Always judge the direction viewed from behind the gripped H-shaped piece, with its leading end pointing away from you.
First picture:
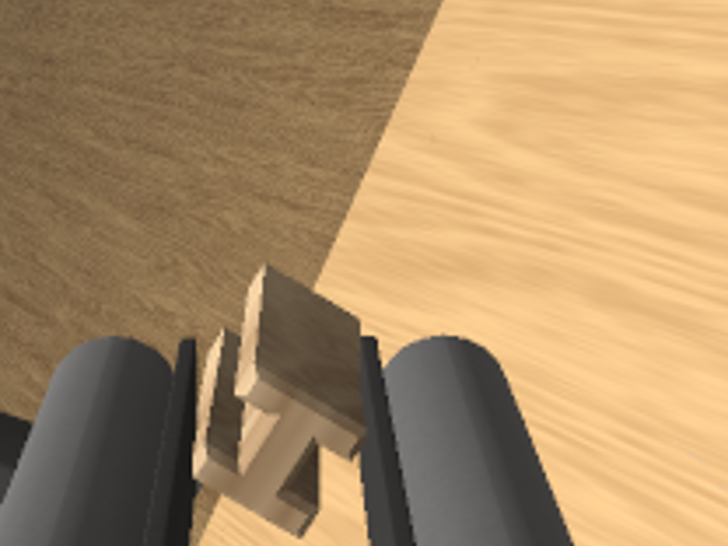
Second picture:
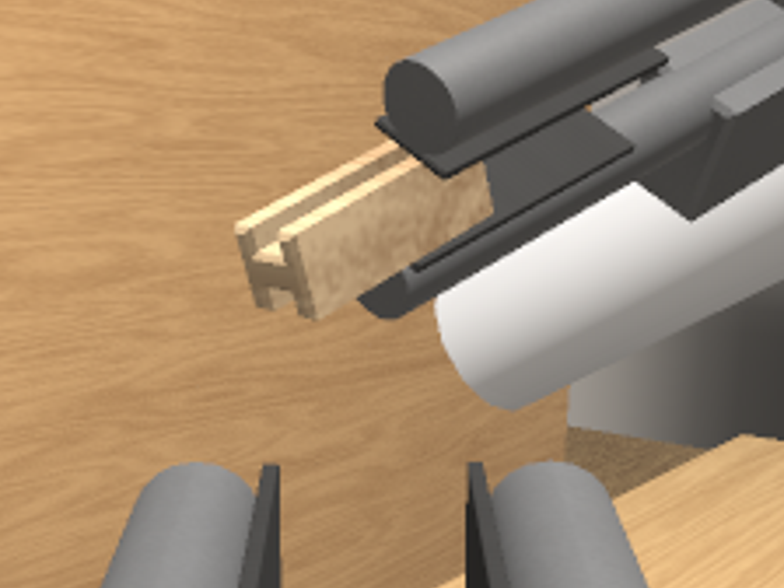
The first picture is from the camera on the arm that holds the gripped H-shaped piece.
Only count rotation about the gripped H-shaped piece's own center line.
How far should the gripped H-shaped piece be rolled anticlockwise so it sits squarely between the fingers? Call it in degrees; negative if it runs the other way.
+31

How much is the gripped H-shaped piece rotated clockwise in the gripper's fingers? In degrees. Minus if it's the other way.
+31

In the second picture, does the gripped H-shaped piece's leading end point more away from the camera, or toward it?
Toward
